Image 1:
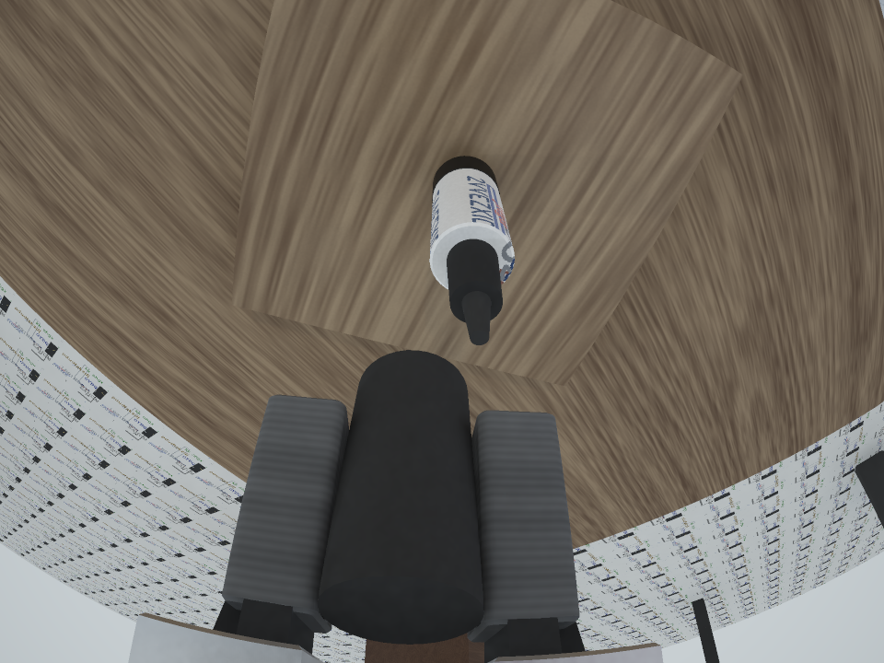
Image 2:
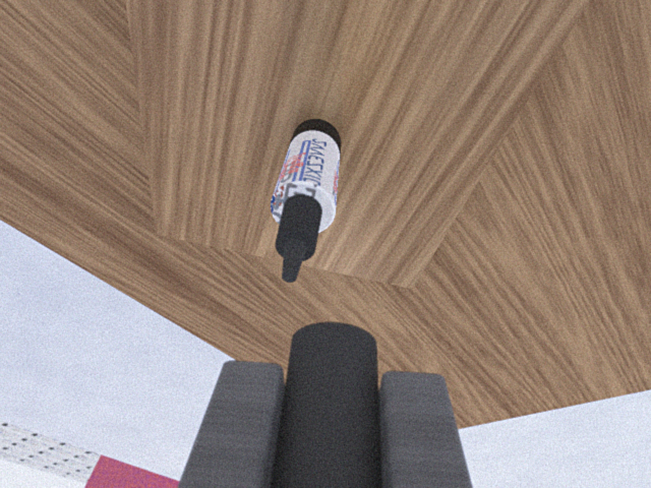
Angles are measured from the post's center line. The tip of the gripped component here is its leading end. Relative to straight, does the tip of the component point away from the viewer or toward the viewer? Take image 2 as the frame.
toward
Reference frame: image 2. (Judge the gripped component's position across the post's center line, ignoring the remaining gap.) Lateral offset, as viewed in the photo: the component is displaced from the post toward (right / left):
Right
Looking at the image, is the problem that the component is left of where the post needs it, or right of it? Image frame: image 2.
It's right of it.
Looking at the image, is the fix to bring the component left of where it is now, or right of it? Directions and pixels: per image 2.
The fix is to bring it left.
